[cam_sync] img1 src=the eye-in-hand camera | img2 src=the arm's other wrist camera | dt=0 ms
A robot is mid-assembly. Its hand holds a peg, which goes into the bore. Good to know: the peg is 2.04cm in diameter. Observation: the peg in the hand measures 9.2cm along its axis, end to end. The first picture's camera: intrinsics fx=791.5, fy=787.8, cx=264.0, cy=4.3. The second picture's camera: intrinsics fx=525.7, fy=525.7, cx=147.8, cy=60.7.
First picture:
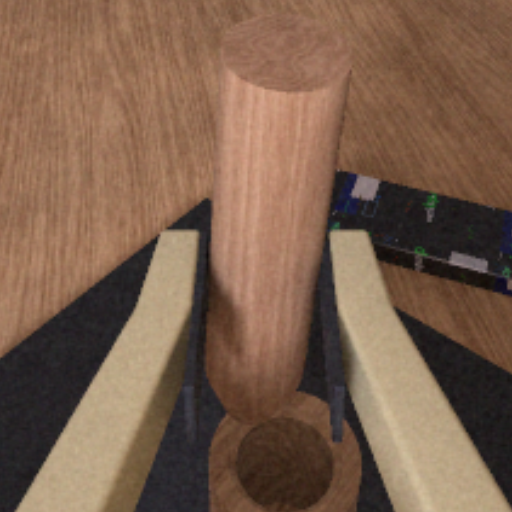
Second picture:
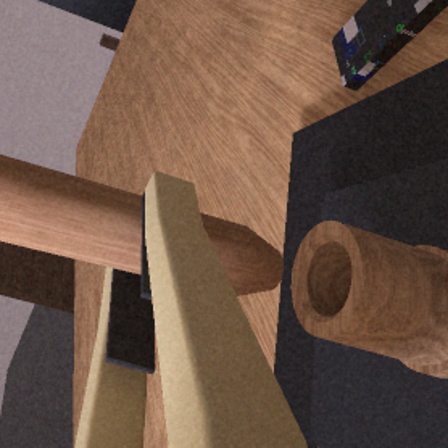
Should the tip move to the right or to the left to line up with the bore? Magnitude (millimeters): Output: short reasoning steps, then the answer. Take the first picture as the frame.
Tip at [250, 396], bore at [285, 457]
Gap along the axis ≈ 11.9 mm
Pushed straight in, it lands at [249, 431]
Its miss has a component of 36.8 px to the left
Scale that way ≈ 4.59 px/mm
Offset = 36.8 / 4.59 = 8.0 mm
=> right, 8.0 mm

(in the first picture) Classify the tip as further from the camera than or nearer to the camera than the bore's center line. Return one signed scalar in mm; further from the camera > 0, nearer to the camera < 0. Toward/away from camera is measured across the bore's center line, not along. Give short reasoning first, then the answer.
The first picture: tip at [250, 396], bore at [285, 457]
The second picture: tip at [270, 268], bore at [323, 276]
Let g be the gap along the axis, d the offset away from the first picture's camera, and s the offset to the right in the first picture
s ≈ -8.0 mm
In the first picture it looks 10.6 mm out along the axis: 0.54 g + 0.84 d + 0.03 s = 10.6
In the second picture it looks 15.1 mm out along the axis: 0.81 g + 0.43 d - 0.39 s = 15.1
Solving: g = 12.1 mm, d = 5.2 mm
=> +5.2

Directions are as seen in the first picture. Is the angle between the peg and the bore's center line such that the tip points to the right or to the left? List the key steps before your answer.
Tip at [250, 396]
50 mm back along its center line: [267, 237]
If it were straight, that would be at [256, 220]
The difference has a component of 12.5 px to the right
At about 5.47 px/mm, that's 12.5 / 5.47 = 2.3 mm
Its rear end leans asin(2.3 / 50) = 3° that way, so its tip points to the left
=> left

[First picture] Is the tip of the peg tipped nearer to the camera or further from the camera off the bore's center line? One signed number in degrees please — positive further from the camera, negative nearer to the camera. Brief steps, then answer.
If it were straight, the peg would be seen about 36° from end-on
It's seen about 31° from end-on
Its rear end leans 36 - 31 = 5° nearer to the camera, so its tip points further from the camera
=> +5
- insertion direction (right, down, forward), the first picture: [-0.03, 0.89, 0.46]
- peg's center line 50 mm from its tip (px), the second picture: [122, 229]
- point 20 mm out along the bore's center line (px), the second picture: [264, 258]
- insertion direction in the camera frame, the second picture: [0.92, 0.34, 0.21]
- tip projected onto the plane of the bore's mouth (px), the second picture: [303, 278]

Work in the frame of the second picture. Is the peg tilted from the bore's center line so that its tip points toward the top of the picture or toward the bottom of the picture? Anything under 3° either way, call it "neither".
neither
